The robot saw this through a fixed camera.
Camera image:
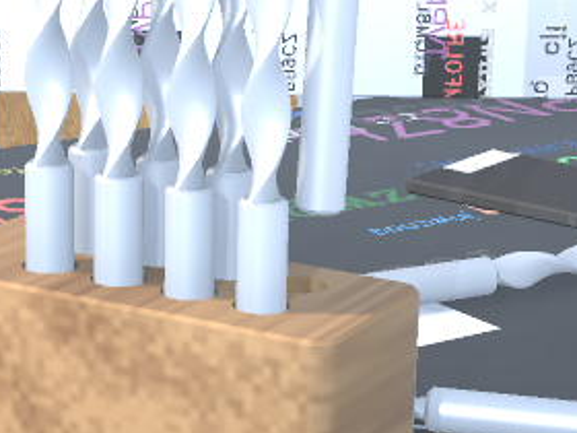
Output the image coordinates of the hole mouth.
(299, 284)
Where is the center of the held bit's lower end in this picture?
(319, 211)
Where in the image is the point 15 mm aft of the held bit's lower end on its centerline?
(327, 102)
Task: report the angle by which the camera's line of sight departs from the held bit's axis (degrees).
78
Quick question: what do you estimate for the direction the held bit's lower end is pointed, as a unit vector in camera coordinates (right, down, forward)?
[-0.08, 0.95, 0.30]
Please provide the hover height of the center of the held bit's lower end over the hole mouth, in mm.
10.8
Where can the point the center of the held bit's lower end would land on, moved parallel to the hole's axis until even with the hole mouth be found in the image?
(317, 286)
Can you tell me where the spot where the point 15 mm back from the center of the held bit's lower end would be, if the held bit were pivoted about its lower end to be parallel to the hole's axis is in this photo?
(323, 103)
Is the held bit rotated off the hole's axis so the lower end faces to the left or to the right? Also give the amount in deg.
2° left
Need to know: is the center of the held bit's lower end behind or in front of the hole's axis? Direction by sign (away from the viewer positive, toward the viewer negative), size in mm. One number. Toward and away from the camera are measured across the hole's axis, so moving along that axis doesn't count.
-0.4
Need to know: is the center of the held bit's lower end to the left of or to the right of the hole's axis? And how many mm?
2.5 mm right
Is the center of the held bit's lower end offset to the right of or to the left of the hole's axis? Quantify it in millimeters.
2.5 mm right
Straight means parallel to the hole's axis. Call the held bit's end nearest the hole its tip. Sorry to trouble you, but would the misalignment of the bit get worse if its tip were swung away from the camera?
No
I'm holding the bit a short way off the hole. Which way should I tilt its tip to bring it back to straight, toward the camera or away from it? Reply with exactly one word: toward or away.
away
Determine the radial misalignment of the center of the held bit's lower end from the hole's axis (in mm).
2.6
